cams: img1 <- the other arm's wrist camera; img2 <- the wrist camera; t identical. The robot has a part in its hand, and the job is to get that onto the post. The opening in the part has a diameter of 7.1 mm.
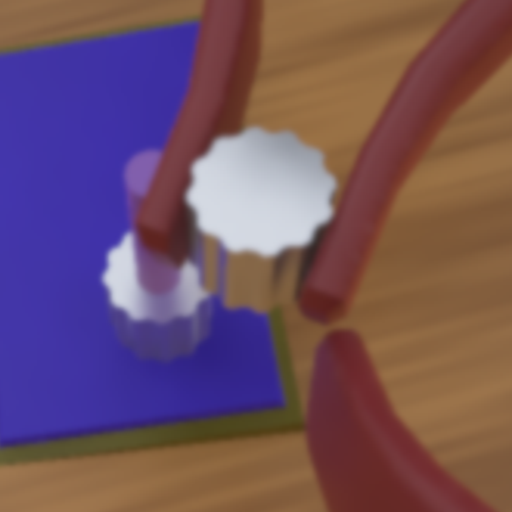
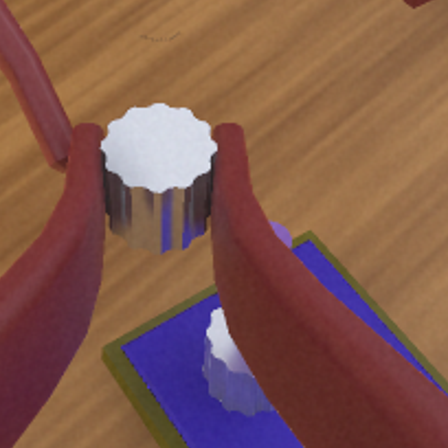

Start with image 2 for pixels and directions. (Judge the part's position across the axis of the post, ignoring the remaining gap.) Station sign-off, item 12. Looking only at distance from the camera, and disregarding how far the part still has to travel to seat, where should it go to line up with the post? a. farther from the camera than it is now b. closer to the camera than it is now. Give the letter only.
b

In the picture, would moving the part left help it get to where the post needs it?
No
